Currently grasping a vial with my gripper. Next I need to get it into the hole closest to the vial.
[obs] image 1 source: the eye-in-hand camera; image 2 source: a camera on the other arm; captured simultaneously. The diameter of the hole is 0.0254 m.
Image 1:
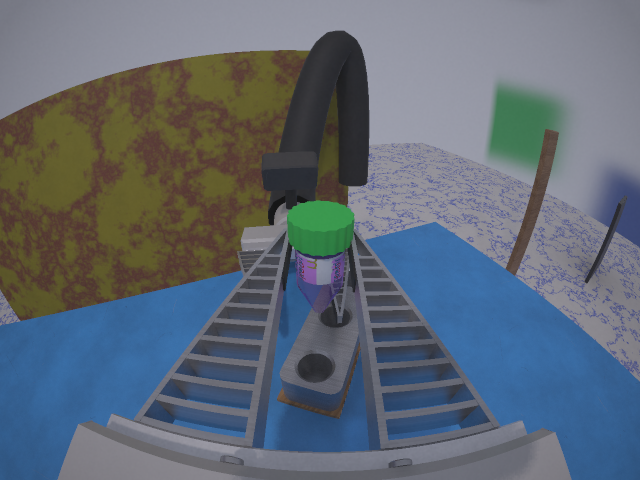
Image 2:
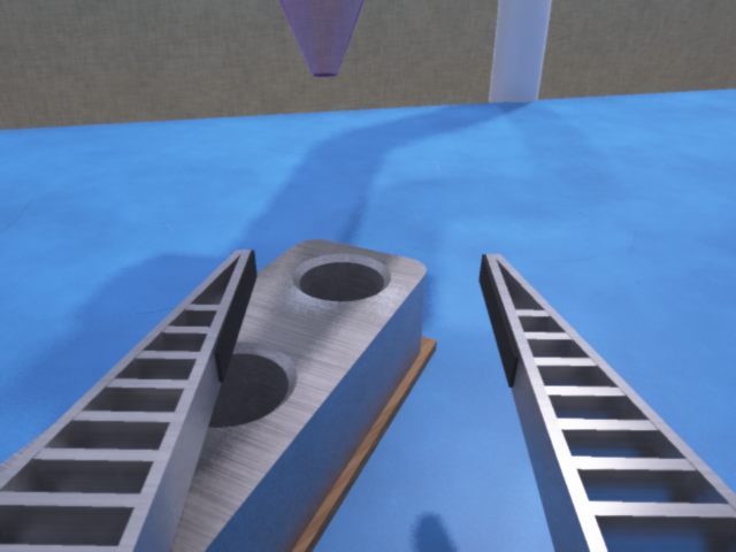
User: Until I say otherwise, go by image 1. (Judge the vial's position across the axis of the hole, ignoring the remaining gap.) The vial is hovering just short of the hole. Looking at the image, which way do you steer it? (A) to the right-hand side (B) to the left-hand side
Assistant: B

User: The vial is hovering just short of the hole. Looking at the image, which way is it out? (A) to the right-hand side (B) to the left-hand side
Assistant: A

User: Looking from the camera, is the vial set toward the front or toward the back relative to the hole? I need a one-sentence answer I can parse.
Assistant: It is set toward the back.

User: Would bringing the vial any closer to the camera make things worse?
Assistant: No
